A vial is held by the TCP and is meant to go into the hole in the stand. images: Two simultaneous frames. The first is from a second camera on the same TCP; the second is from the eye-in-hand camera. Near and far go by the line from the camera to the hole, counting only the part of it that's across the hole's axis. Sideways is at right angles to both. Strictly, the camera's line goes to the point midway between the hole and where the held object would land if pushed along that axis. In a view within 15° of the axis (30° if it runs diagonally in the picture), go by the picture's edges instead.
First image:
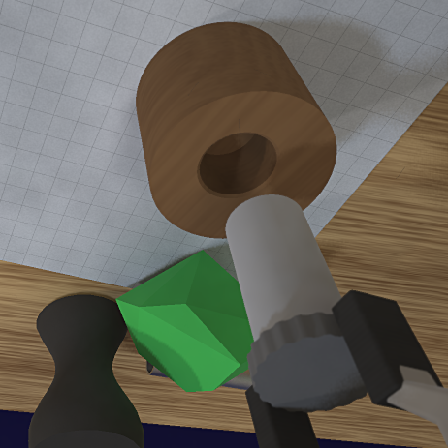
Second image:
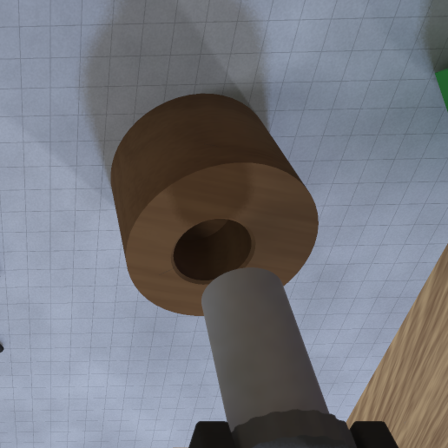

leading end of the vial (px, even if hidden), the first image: [263, 223]
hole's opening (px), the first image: [238, 166]
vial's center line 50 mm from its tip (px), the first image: [309, 352]
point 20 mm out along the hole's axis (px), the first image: [252, 205]
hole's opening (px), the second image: [212, 252]
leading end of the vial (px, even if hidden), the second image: [241, 294]
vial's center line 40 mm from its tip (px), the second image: [273, 406]
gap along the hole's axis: 25 mm
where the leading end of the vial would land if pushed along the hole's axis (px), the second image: [220, 244]
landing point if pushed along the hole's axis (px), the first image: [244, 173]
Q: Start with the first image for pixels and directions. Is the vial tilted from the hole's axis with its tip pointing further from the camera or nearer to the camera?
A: further
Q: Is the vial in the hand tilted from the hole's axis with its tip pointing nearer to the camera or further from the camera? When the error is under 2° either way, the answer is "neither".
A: further
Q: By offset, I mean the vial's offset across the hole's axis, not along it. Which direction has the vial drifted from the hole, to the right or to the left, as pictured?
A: It has drifted to the right.
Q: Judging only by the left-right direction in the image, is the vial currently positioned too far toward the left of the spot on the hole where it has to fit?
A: No
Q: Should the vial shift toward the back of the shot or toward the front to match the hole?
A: Toward the front
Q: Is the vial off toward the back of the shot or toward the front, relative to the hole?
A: Toward the back
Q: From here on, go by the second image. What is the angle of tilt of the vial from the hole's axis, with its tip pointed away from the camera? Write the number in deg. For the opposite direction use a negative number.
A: -2
